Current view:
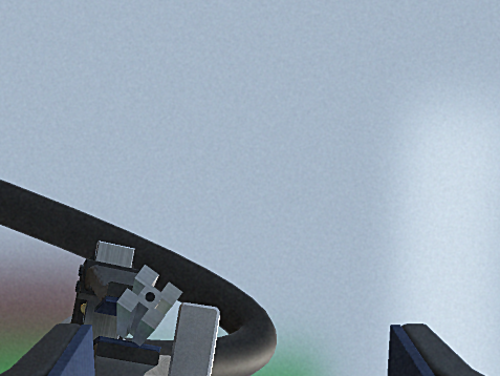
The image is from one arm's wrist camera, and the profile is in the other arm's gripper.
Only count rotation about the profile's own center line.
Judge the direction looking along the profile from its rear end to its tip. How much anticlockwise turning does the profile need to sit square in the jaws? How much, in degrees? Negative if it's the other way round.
-26
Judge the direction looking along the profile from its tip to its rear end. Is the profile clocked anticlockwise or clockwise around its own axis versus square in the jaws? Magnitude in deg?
26° clockwise
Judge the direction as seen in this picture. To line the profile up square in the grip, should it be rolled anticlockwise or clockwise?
anticlockwise
